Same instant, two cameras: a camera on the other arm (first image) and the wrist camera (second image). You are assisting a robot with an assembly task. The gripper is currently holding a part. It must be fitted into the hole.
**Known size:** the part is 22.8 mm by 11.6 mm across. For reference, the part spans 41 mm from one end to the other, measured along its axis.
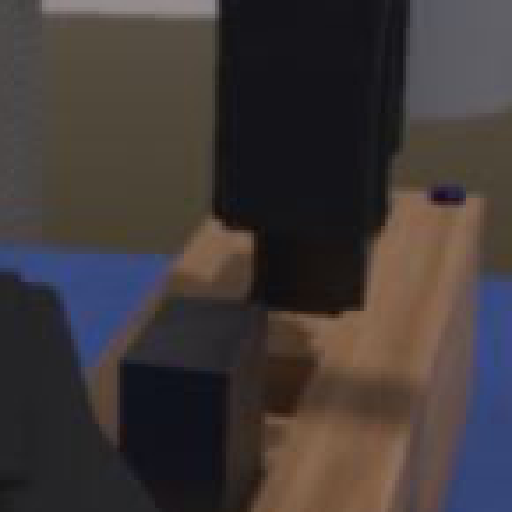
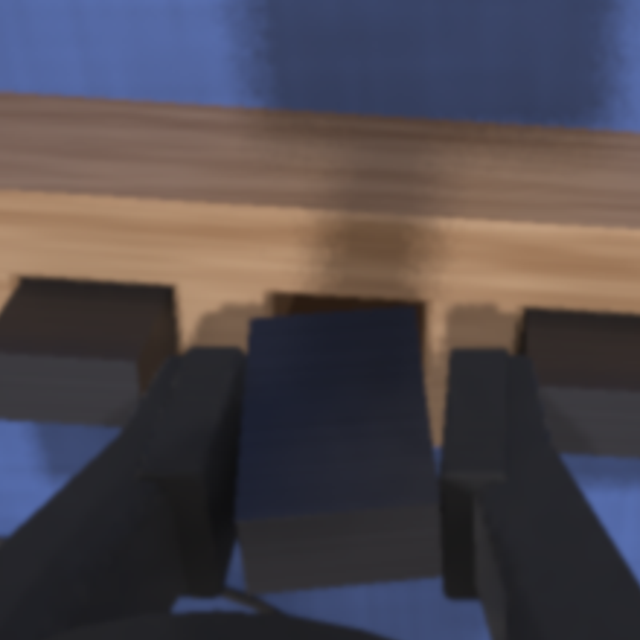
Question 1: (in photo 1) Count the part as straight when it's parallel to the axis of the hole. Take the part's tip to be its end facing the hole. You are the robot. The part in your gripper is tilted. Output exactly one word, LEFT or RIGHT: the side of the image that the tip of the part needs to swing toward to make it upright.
LEFT
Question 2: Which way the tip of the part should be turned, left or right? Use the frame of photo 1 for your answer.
It should be turned to the left.
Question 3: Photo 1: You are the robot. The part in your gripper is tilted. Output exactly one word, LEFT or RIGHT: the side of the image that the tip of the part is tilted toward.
RIGHT
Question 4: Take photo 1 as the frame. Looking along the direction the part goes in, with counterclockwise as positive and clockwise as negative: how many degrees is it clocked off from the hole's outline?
4°
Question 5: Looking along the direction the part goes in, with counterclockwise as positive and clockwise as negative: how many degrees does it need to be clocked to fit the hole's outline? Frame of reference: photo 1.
-4°
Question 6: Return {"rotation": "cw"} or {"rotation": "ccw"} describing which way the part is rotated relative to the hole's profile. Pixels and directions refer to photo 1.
{"rotation": "ccw"}
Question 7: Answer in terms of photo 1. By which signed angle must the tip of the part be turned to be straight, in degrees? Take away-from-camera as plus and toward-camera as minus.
-8°
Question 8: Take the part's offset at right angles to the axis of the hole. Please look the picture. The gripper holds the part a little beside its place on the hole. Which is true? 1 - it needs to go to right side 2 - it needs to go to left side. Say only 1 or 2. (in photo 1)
2
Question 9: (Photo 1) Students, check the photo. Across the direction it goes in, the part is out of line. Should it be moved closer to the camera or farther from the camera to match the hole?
Farther
